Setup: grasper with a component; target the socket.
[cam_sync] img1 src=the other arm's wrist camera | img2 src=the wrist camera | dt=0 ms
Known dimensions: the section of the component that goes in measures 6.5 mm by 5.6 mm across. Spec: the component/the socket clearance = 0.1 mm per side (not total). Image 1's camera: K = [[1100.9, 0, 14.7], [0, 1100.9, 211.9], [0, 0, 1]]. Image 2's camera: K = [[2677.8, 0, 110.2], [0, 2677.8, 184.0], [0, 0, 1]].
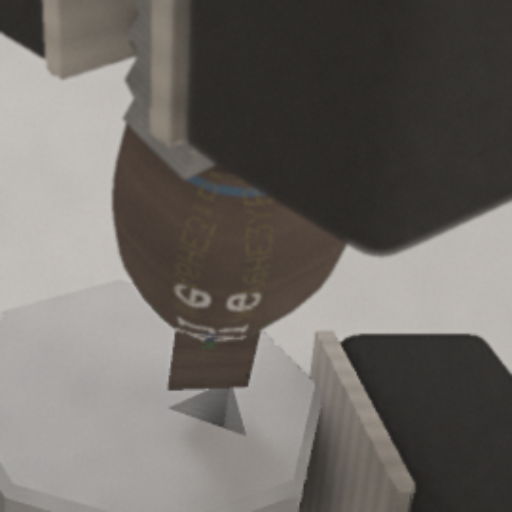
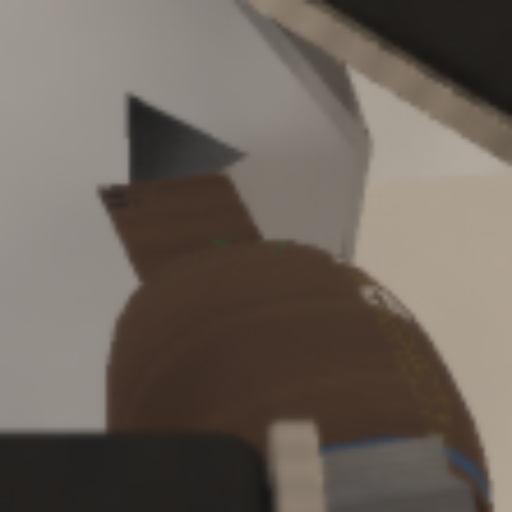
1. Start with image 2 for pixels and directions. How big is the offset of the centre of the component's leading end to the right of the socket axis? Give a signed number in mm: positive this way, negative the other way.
-1
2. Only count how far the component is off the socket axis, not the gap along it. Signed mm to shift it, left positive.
-1 mm
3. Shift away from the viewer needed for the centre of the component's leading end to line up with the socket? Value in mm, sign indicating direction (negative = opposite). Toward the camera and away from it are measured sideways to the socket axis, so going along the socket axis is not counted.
-1
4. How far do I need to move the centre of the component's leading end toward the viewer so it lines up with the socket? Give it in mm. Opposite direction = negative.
1
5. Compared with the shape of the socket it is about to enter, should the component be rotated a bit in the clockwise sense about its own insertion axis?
Yes
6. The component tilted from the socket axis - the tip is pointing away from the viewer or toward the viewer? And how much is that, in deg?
Toward, 11°
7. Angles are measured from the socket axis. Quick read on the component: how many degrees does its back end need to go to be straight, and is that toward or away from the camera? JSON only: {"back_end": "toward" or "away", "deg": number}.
{"back_end": "toward", "deg": 11}
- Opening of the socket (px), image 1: [214, 407]
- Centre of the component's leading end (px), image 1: [203, 370]
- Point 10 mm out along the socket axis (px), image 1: [227, 313]
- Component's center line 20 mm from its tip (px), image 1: [232, 205]
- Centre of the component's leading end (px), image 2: [160, 211]
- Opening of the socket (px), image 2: [168, 157]
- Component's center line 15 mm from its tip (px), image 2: [247, 388]
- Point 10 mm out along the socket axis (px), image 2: [180, 236]
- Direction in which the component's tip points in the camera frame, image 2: [-0.24, -0.51, 0.83]
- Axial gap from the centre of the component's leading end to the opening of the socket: 4 mm
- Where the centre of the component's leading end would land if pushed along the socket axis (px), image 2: [155, 179]
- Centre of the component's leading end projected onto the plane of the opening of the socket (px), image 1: [199, 407]
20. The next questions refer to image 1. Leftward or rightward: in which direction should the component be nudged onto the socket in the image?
Rightward
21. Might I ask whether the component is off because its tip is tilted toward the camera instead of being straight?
No
